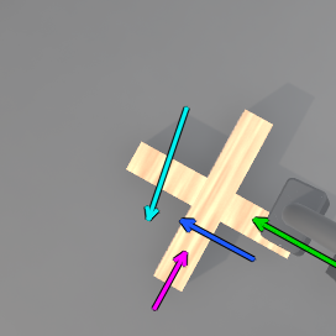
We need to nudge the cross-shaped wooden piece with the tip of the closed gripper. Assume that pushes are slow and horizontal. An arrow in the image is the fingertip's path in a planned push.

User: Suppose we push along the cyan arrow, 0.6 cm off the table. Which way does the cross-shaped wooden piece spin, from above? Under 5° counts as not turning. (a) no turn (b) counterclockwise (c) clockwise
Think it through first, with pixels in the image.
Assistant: The push goes from [186, 108] to [148, 218].
In the image, it goes mostly down.
The center of mass is at [212, 199].
The push's line passes left of the center of mass.
Pushing down, left of the center of mass, turns it counterclockwise.
Answer: b
